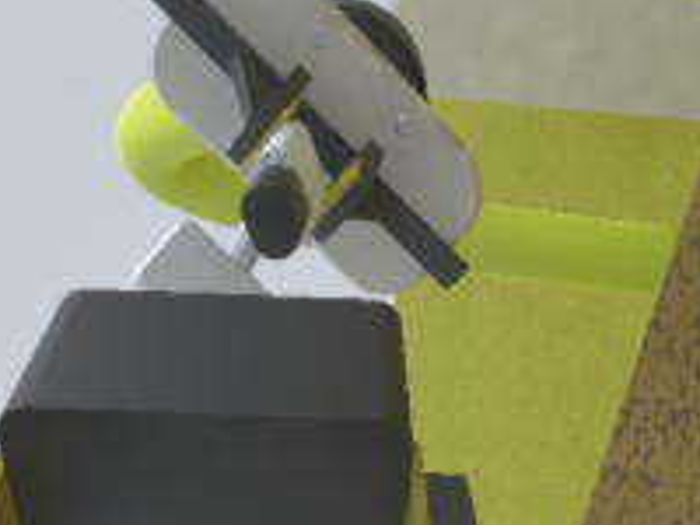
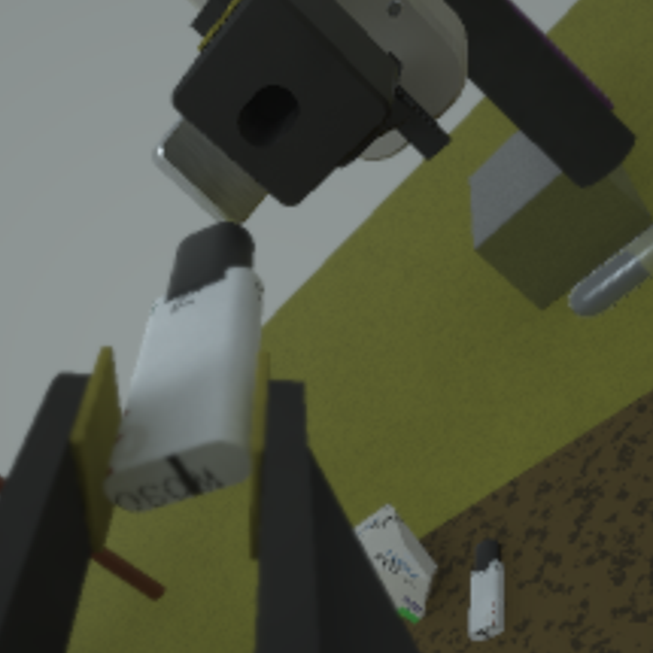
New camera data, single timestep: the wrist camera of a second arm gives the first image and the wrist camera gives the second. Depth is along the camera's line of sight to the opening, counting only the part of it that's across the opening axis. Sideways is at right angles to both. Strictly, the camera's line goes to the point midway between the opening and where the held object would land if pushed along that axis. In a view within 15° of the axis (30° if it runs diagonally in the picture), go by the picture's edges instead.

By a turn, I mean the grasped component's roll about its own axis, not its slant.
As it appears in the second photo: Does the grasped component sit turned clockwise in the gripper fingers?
no
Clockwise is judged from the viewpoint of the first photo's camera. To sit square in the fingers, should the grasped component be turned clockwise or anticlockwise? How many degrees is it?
26° anticlockwise
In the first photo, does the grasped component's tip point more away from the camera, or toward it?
toward
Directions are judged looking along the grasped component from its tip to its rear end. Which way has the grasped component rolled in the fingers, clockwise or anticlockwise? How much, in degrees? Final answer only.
26° clockwise
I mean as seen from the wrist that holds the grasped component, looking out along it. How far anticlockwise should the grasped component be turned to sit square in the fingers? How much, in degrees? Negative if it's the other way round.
-26
